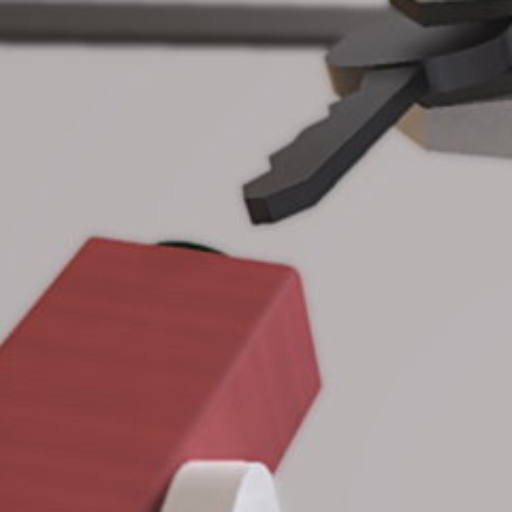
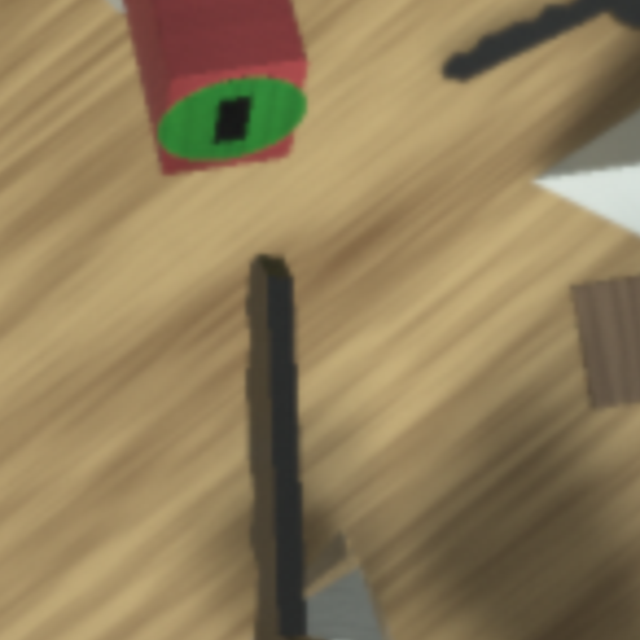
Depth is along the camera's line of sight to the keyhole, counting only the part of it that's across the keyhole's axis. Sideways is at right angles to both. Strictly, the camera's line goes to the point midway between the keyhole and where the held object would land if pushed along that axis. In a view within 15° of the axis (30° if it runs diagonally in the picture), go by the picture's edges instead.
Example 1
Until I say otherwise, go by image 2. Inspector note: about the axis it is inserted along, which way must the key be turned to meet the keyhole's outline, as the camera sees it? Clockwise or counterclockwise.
counterclockwise

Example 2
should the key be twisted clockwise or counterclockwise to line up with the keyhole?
counterclockwise

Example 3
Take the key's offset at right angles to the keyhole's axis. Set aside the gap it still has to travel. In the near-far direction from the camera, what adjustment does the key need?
Move it nearer the camera.

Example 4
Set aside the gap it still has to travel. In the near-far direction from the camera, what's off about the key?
It's too far from the camera.

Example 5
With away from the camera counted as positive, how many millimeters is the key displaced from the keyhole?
1.3 mm

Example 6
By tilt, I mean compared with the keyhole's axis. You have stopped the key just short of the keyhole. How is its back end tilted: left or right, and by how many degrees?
Left, 11°

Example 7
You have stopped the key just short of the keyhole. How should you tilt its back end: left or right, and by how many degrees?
Right, 11°

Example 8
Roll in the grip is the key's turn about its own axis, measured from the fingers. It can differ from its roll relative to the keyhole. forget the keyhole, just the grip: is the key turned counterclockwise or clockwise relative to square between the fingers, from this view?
clockwise

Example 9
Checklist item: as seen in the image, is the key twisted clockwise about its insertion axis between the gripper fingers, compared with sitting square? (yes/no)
Yes

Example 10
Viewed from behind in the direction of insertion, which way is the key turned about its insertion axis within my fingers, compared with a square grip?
Clockwise
